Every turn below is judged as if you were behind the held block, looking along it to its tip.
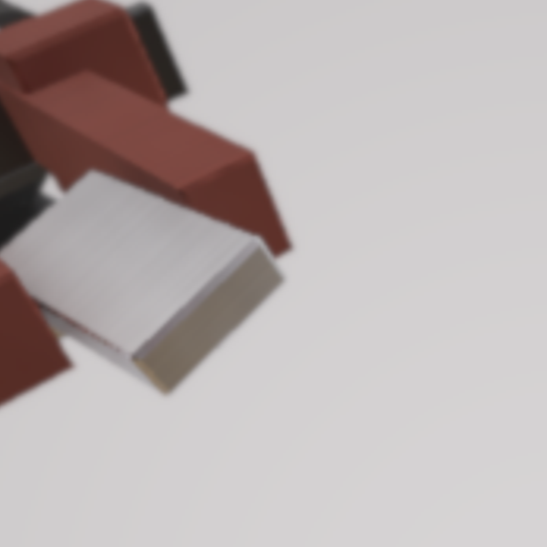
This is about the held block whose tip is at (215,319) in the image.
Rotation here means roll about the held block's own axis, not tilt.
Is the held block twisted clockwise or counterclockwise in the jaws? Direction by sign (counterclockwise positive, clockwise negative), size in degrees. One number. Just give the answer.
-12
